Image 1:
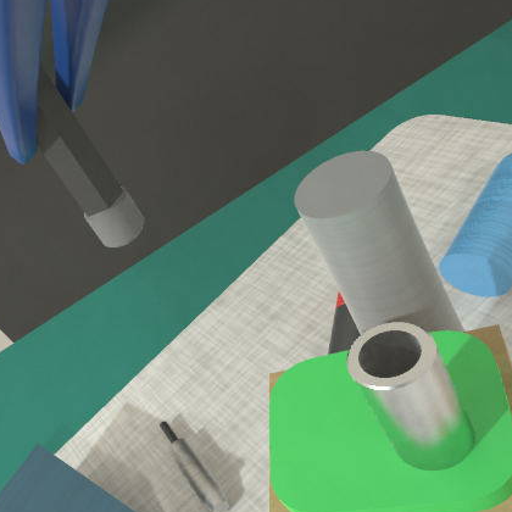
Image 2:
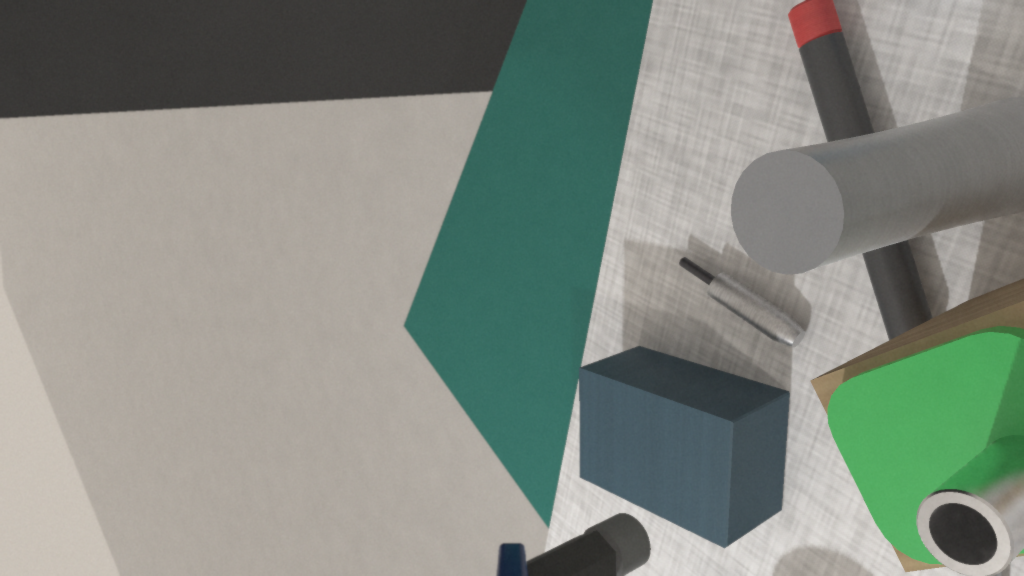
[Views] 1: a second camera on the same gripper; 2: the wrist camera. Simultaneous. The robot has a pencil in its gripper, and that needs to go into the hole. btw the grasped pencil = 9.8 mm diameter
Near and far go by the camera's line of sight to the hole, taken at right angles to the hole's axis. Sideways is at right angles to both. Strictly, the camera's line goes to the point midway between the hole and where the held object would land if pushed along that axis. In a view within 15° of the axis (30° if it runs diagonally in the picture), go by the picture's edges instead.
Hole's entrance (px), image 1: [389, 353]
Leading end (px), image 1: [125, 233]
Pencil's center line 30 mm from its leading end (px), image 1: [44, 114]
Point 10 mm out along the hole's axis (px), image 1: [371, 319]
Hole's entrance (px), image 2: [962, 533]
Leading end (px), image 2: [633, 537]
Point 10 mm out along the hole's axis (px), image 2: [936, 558]
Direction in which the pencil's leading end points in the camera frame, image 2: [0.75, -0.15, 0.64]
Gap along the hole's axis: 32.1 mm
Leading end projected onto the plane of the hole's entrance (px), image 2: [735, 477]
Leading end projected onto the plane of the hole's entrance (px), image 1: [198, 328]

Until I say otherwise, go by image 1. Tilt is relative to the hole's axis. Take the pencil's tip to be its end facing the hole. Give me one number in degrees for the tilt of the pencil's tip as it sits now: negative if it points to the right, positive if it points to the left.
+2°

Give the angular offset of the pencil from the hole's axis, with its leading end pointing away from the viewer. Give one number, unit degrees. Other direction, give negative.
-1

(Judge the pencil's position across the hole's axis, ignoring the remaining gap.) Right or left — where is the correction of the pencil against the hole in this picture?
Right

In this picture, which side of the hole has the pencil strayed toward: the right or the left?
It has strayed toward the left.

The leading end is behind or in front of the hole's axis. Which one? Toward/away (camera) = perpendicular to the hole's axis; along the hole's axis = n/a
Behind

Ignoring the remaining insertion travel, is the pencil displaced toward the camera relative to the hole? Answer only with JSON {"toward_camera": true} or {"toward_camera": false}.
{"toward_camera": false}
